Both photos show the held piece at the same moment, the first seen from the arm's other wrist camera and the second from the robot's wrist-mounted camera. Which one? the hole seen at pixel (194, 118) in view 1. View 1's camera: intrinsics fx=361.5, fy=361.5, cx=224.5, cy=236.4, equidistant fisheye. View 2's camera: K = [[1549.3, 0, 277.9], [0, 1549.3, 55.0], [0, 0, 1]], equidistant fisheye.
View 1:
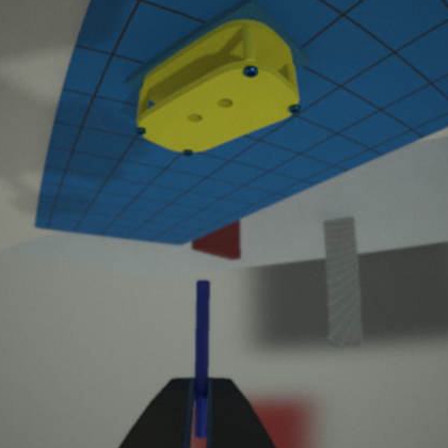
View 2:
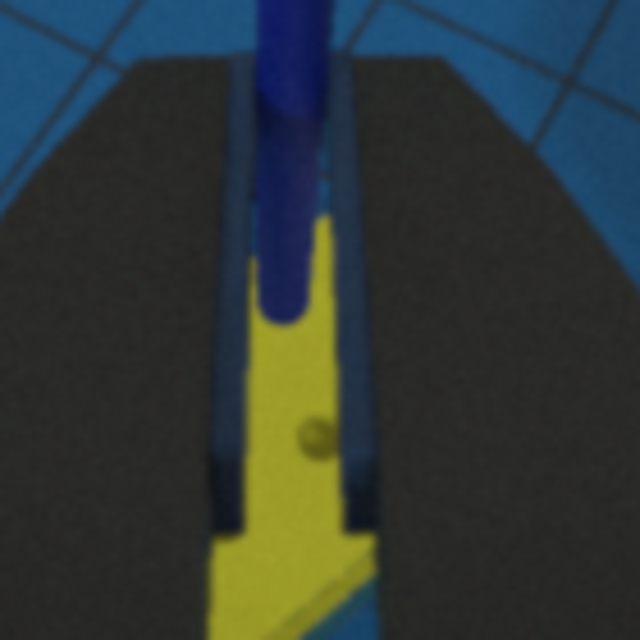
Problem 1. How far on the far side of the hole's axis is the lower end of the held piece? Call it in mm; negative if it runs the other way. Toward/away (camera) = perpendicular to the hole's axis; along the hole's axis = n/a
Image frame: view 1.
-8
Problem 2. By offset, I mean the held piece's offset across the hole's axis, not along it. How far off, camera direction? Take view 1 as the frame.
8 mm too close to the camera.
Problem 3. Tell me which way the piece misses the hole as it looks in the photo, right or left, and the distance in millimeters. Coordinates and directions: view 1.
Right, 4 millimeters
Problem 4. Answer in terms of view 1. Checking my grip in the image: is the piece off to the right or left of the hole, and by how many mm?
Right, 4 mm
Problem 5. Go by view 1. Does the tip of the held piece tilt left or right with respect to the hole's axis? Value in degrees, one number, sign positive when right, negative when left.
1
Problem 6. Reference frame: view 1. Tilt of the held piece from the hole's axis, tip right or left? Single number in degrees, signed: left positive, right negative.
-1
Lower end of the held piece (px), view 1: [203, 280]
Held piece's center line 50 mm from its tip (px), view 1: [201, 412]
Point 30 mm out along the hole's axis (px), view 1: [193, 177]
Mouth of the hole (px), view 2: [321, 438]
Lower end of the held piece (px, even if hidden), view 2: [282, 303]
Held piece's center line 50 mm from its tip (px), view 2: [294, 32]
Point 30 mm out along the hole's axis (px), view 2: [325, 372]
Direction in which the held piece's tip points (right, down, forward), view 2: [-0.01, 0.50, 0.87]
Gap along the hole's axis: 75 mm
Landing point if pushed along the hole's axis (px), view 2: [286, 490]
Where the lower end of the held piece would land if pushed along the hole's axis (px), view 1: [204, 108]
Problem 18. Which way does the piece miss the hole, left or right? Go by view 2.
left
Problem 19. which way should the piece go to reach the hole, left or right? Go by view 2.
right
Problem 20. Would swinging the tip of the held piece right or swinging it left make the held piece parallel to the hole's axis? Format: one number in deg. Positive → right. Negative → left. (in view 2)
1
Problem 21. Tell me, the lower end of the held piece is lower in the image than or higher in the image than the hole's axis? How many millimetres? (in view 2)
Lower, 8 mm
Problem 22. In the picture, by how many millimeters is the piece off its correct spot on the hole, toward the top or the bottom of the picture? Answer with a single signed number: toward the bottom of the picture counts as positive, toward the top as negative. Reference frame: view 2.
+8 mm
